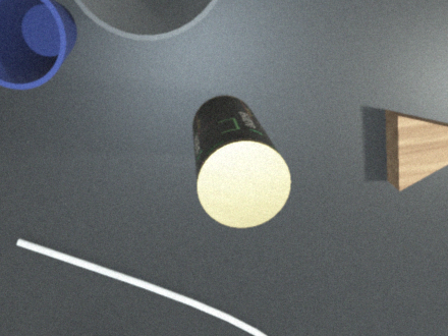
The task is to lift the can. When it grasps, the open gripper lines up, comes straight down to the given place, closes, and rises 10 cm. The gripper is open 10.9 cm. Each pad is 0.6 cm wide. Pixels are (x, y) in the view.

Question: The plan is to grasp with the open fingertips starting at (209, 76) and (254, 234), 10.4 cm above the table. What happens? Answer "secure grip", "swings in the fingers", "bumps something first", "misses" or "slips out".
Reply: secure grip
